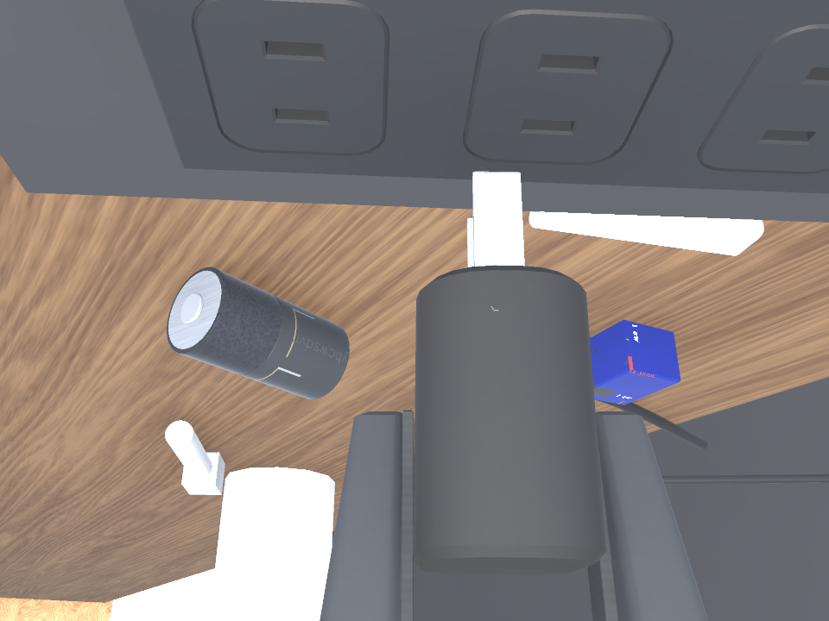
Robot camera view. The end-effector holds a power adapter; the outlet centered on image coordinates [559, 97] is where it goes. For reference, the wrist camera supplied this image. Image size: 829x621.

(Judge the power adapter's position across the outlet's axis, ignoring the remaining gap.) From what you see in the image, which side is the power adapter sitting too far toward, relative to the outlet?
The left
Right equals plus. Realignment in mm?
10 mm
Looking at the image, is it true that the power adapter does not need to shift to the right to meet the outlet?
No
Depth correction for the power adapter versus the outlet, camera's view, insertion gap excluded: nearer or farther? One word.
nearer
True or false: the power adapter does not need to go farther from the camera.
True
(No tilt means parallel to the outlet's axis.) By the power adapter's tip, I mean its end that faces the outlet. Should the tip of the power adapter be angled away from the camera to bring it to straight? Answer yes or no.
yes
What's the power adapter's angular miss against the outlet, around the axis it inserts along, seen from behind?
3.5 degrees counterclockwise
